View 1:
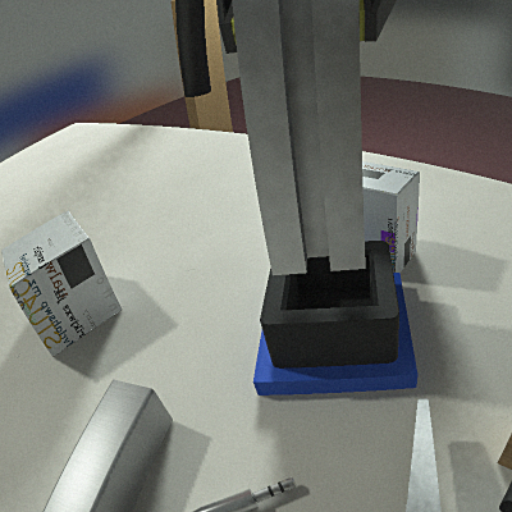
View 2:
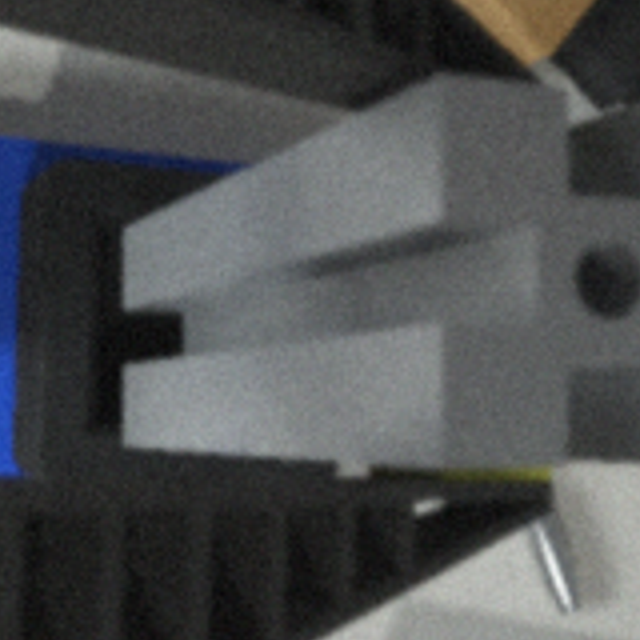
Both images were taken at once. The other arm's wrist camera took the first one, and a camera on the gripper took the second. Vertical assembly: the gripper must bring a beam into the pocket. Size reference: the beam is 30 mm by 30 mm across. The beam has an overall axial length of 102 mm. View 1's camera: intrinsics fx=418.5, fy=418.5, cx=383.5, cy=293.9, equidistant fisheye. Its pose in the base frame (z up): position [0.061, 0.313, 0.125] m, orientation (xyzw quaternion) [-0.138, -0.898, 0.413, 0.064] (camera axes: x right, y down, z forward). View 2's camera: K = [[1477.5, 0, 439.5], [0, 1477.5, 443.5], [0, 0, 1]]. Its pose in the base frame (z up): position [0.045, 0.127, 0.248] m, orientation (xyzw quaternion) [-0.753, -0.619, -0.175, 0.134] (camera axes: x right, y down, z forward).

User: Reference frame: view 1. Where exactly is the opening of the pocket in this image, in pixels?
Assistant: (329, 277)
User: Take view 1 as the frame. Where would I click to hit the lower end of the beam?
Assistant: (319, 245)
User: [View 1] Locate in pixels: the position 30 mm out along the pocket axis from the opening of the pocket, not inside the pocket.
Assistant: (323, 205)
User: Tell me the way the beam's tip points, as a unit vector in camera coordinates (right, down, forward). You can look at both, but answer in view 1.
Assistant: [0.00, 0.76, 0.65]
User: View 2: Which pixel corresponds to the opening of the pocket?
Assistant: (200, 327)
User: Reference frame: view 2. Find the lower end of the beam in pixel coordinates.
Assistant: (229, 340)
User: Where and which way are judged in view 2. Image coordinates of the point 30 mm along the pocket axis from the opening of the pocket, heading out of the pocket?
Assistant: (264, 314)
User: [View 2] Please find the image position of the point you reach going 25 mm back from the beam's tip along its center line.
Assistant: (288, 330)
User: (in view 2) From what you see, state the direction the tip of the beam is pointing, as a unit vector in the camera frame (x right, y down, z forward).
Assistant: [-0.43, -0.02, 0.90]
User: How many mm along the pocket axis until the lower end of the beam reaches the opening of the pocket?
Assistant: 14 mm
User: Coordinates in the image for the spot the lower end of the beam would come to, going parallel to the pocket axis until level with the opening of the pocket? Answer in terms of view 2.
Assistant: (200, 344)
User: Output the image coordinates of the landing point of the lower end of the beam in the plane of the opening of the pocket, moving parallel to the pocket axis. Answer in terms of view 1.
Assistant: (322, 278)
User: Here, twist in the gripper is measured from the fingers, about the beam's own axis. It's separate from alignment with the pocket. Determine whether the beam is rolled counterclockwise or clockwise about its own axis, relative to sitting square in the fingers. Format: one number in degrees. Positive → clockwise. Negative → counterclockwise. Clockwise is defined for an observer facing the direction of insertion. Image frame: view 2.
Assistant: -2
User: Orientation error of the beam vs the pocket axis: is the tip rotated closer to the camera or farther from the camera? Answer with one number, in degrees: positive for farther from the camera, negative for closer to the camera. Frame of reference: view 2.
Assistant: 0
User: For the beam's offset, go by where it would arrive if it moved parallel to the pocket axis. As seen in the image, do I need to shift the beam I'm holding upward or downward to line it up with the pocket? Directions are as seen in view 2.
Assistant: upward
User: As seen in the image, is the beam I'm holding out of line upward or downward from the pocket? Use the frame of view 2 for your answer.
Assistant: downward
